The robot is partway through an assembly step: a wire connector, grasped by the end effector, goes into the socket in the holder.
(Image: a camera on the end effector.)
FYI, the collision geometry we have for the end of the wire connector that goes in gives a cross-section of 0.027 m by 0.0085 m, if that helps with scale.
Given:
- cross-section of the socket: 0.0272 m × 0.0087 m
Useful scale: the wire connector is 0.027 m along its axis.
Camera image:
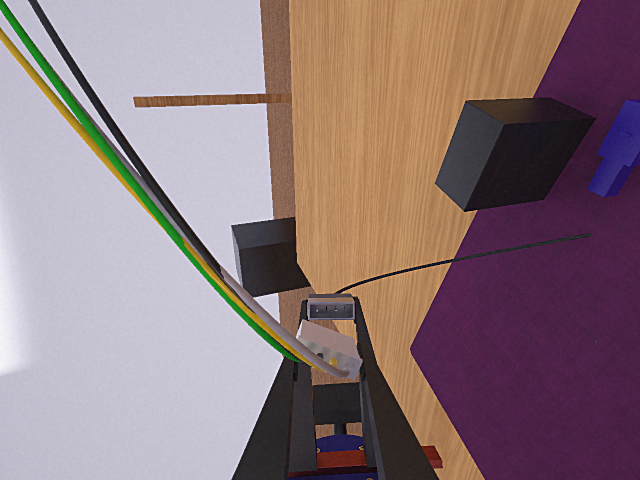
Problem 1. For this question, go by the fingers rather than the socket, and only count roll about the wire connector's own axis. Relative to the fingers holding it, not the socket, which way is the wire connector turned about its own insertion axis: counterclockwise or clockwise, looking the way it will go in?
Clockwise
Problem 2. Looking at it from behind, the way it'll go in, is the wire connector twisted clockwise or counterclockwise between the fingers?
clockwise
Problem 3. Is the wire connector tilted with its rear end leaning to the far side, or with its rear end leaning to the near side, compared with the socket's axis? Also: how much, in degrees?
0 degrees
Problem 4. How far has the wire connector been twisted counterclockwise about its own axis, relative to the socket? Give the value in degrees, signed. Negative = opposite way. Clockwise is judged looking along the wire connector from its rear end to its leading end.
-22
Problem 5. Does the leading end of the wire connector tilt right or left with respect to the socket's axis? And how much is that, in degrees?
0 degrees
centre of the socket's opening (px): (331, 311)
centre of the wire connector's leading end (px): (325, 336)
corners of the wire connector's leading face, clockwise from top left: (302, 318), (354, 338), (347, 353), (296, 334)
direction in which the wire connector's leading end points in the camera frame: [0.01, -0.07, 1.00]
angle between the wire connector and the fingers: 21 degrees
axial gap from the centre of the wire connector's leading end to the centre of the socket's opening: 48.4 mm
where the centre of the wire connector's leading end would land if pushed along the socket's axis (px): (323, 309)
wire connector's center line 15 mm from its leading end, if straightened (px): (326, 348)
